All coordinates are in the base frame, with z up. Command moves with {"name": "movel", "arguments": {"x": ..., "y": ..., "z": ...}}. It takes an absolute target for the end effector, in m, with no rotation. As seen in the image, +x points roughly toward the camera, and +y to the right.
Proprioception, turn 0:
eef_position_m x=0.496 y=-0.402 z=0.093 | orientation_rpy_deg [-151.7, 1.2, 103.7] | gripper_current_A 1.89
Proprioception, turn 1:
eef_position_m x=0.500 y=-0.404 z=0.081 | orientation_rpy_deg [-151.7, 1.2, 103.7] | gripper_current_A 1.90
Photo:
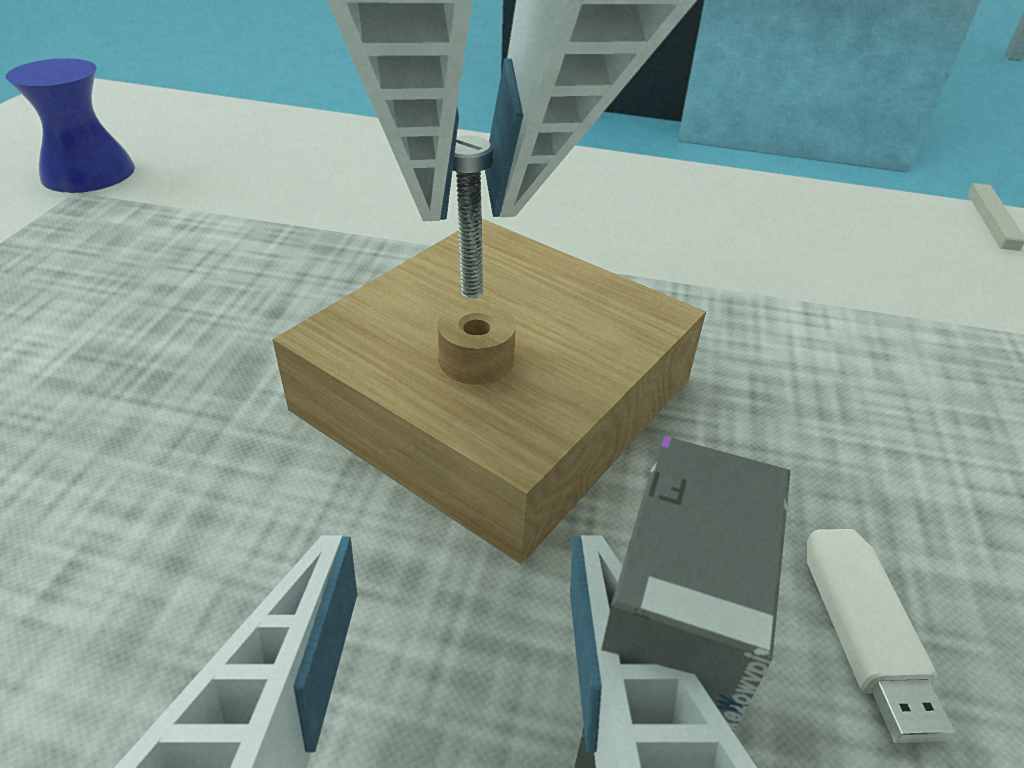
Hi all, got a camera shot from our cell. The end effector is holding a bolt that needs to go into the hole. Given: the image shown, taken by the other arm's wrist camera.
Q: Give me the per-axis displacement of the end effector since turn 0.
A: x=0.004 y=-0.002 z=-0.012
